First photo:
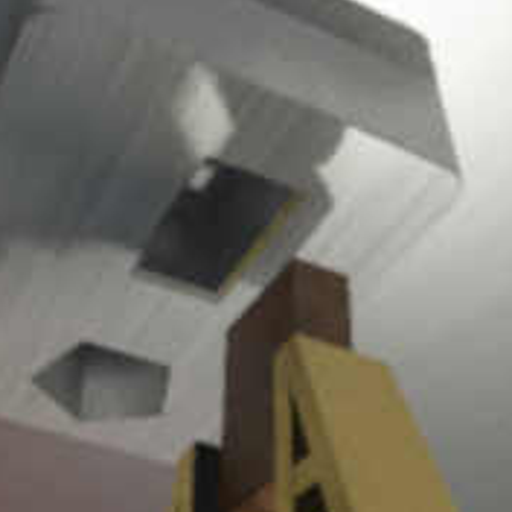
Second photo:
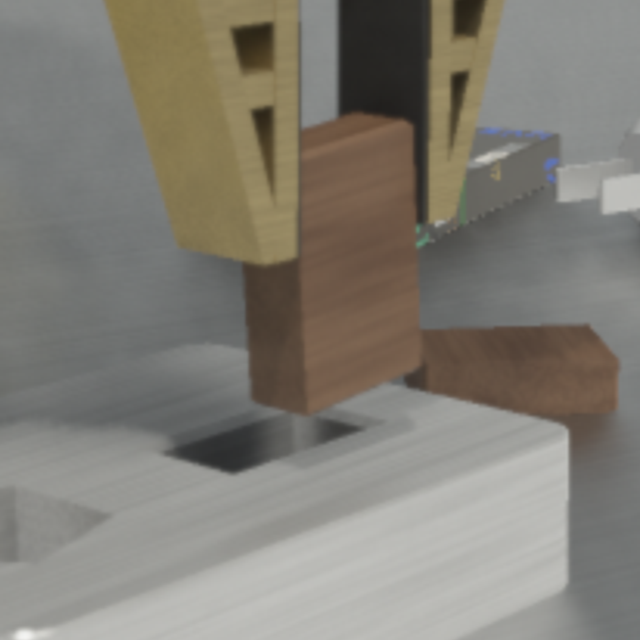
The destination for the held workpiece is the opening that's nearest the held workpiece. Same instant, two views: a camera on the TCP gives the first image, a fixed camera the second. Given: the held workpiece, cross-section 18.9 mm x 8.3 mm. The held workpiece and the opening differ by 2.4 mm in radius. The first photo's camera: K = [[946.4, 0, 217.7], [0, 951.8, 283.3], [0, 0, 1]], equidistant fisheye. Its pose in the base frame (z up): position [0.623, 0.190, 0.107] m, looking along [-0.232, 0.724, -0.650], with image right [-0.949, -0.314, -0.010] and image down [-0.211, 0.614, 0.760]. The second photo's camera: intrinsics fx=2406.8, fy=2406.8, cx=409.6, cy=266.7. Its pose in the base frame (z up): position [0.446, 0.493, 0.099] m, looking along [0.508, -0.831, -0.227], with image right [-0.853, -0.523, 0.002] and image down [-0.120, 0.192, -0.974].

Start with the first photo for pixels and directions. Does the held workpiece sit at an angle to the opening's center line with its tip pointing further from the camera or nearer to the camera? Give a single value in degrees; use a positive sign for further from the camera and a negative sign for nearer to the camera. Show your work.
Tip at (284, 300)
10 mm back along its center line: (285, 364)
If it were straight, that would be at (287, 360)
The difference has a component of 3.2 px further from the camera
At about 4.58 px/mm, that's 3.2 / 4.58 = 0.7 mm
Its rear end leans asin(0.7 / 10) = 4° that way, so its tip points nearer to the camera
Final answer: -4

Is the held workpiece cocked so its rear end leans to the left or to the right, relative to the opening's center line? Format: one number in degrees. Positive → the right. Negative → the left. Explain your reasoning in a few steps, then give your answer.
Tip at (284, 300)
10 mm back along its center line: (285, 364)
If it were straight, that would be at (287, 360)
The difference has a component of 2.1 px to the left
At about 7.78 px/mm, that's 2.1 / 7.78 = 0.3 mm
Its rear end leans asin(0.3 / 10) = 2° that way, so its tip points to the right
Final answer: -2

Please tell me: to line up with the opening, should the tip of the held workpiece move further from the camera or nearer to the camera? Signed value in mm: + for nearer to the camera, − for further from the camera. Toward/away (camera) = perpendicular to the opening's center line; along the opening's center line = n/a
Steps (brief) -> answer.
The first photo: tip at (284, 300), opening at (212, 235)
The second photo: tip at (337, 387), opening at (264, 434)
Let g be the gap along the axis, d the offset away from the first photo's camera, and s the offset to the right in the first photo
s ≈ 9.7 mm
In the first photo it looks 8.4 mm out along the axis: 0.73 g + 0.69 d - 0.04 s = 8.4
In the second photo it looks 5.0 mm out along the axis: 0.96 g - 0.28 d - 0.08 s = 5.0
Solving: g = 7.4 mm, d = 4.9 mm
Final answer: 4.9
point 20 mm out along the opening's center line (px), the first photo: (210, 355)
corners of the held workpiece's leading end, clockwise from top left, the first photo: (295, 256), (342, 273), (275, 338), (231, 325)
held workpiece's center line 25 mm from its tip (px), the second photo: (326, 165)
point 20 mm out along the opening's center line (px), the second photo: (262, 261)
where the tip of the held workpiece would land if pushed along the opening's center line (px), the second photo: (338, 452)
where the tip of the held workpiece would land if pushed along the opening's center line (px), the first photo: (282, 259)

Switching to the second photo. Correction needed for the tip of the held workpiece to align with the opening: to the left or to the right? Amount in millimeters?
left, 8.2 mm

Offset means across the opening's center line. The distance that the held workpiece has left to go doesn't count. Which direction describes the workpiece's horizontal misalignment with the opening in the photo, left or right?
Right
